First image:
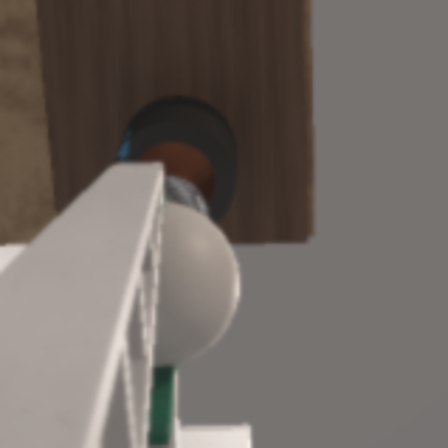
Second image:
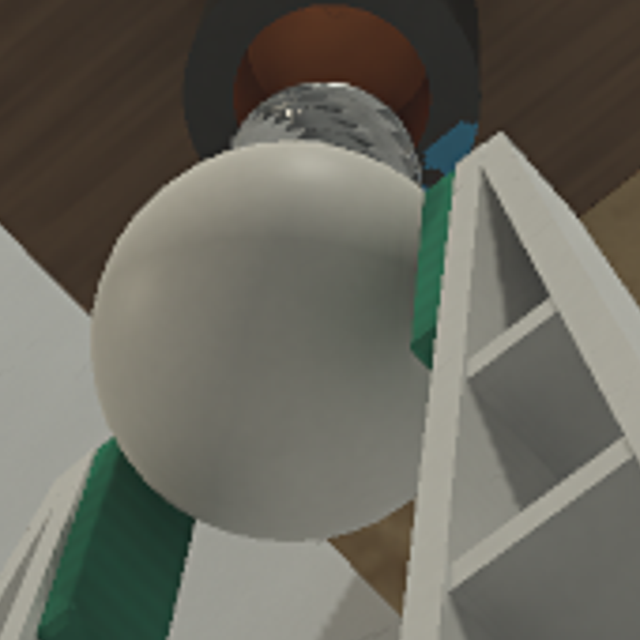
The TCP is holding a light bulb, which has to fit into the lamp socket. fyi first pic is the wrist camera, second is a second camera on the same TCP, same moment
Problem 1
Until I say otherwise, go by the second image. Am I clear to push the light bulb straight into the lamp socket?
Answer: Yes. It's lined up and straight, so slide it straight in.
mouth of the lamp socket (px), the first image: (173, 181)
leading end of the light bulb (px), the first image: (167, 211)
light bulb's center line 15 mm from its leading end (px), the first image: (161, 251)
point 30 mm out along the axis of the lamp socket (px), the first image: (159, 260)
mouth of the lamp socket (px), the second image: (332, 99)
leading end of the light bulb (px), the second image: (324, 168)
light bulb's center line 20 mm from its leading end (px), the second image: (299, 300)
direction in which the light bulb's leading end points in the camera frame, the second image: [0.00, -0.33, 0.94]
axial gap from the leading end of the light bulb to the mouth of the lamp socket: 12.6 mm
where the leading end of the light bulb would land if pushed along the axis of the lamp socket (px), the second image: (333, 100)
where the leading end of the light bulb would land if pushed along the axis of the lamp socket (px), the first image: (172, 181)
